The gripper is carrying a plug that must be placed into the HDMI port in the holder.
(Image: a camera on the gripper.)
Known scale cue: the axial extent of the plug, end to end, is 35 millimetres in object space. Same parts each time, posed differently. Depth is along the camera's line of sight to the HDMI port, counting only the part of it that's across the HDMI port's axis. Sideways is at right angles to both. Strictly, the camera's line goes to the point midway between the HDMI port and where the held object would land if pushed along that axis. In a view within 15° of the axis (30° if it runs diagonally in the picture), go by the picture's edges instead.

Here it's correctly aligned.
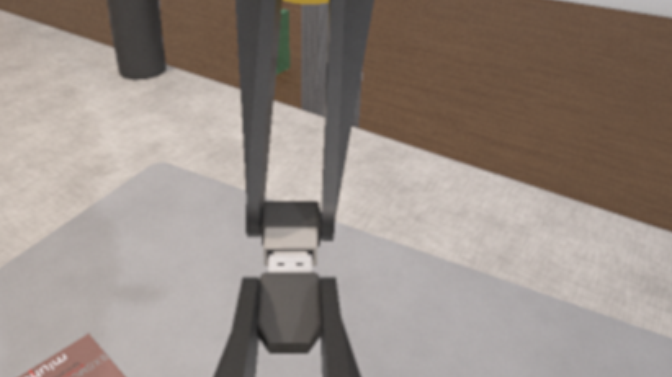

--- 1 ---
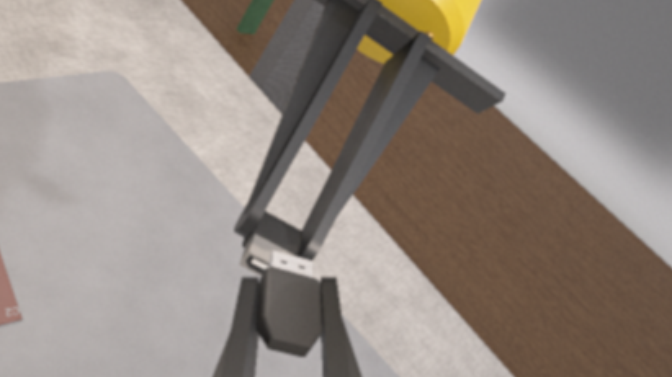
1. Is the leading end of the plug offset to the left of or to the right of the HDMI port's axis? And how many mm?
8.2 mm right
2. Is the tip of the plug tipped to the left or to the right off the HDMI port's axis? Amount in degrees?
8.1° left
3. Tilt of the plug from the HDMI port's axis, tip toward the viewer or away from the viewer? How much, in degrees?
1.7° away
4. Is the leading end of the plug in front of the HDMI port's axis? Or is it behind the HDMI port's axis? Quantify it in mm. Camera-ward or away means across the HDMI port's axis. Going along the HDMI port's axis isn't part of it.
21.4 mm in front
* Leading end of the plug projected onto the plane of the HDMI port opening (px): (296,234)

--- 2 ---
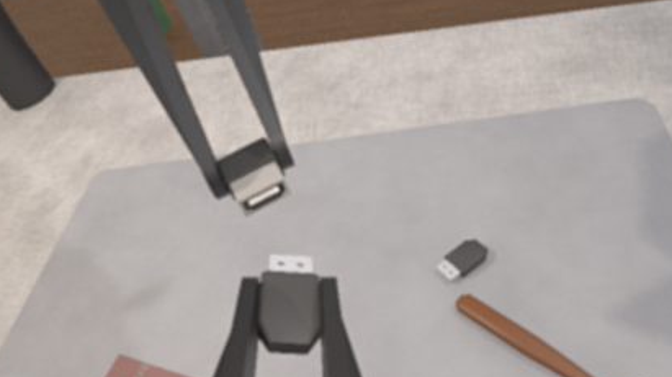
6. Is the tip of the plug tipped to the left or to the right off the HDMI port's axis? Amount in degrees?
19.0° right
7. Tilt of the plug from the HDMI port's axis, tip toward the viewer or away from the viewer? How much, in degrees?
10.7° away
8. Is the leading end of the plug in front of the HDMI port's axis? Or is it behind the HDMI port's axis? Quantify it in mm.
12.1 mm behind
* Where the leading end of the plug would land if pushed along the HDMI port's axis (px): (271,220)

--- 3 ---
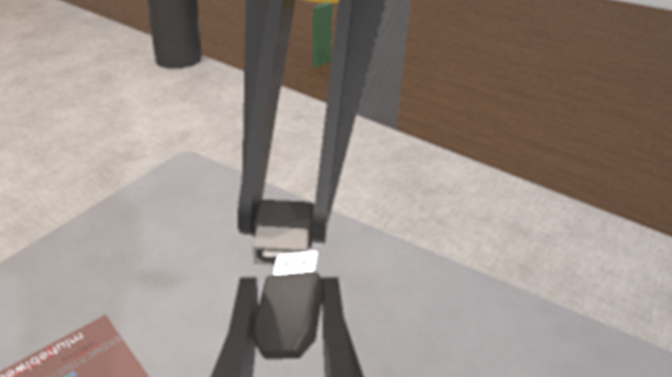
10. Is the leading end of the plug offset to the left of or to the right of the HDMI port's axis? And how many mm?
6.9 mm right
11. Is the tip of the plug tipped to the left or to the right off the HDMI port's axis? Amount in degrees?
3.6° right
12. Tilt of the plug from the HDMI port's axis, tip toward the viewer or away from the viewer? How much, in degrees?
8.3° toward
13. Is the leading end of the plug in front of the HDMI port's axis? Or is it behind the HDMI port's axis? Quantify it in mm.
3.2 mm in front
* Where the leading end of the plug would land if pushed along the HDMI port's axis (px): (300,253)

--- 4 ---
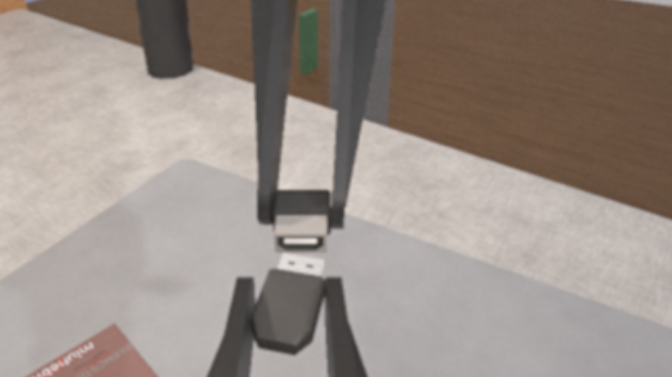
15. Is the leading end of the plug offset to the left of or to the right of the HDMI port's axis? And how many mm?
1.4 mm right
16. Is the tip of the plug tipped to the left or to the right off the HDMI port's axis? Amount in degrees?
10.5° right
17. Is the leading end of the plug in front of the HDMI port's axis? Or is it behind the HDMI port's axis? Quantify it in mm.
1.4 mm behind
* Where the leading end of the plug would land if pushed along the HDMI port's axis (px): (304,246)

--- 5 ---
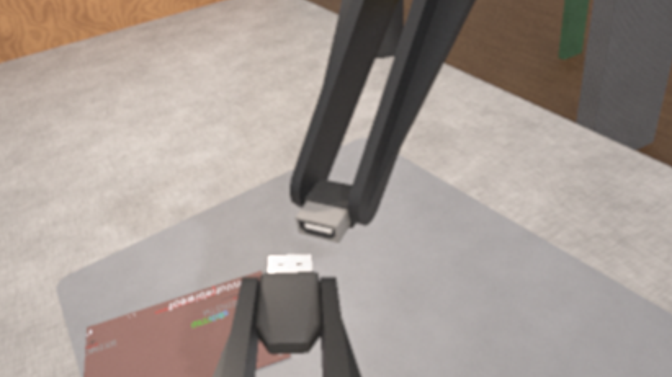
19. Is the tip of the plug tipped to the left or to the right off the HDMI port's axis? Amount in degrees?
23.8° left
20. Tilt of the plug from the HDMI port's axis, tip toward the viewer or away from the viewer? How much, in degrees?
16.6° away
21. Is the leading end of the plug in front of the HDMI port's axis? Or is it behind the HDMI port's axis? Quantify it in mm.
11.6 mm in front
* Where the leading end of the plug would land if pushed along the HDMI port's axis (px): (324,211)

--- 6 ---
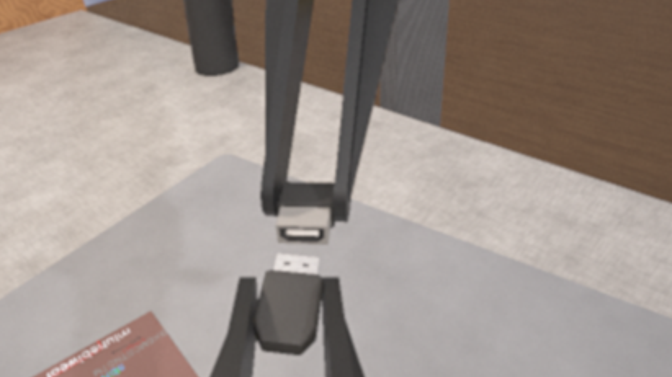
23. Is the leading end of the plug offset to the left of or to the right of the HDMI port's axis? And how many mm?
0.4 mm right
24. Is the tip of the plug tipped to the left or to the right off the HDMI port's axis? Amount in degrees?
0.0°
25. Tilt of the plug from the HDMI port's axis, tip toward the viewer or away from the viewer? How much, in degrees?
0.0°
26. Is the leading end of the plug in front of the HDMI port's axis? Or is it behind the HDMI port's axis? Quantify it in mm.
1.5 mm behind
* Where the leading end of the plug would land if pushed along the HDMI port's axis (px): (302,238)

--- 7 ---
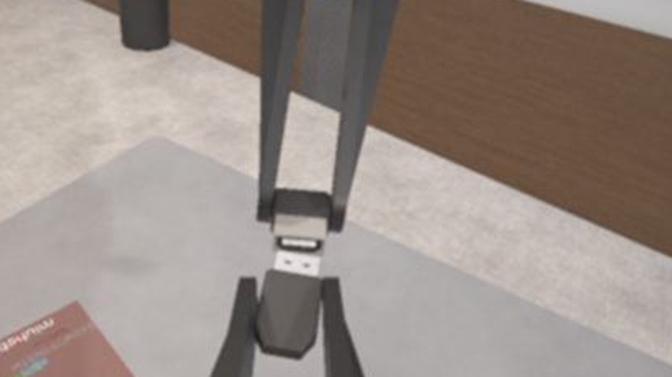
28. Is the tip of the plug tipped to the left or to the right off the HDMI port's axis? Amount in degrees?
5.6° right
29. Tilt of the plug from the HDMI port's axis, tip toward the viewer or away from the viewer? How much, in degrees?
4.3° toward
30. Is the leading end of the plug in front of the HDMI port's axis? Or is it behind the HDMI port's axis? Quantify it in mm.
0.1 mm behind
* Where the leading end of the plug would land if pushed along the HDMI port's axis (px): (298,245)
